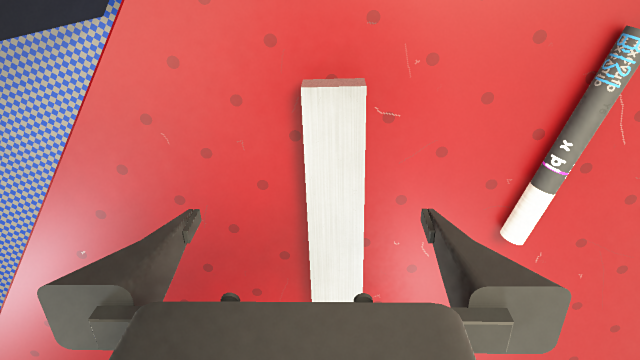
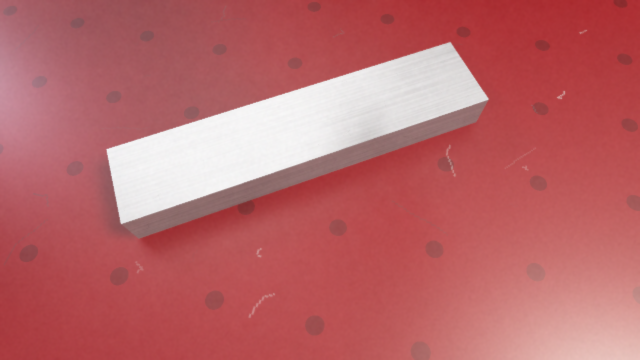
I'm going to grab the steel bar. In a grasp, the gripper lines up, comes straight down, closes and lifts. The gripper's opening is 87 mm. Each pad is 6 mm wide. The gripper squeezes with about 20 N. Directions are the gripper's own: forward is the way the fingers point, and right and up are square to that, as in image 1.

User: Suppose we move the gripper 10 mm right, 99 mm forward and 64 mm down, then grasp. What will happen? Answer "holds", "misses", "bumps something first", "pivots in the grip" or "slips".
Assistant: holds

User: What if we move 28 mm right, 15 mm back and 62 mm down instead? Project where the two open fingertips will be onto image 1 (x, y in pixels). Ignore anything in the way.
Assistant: (275, 356) and (480, 357)

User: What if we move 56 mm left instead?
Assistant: (64, 214) and (278, 214)
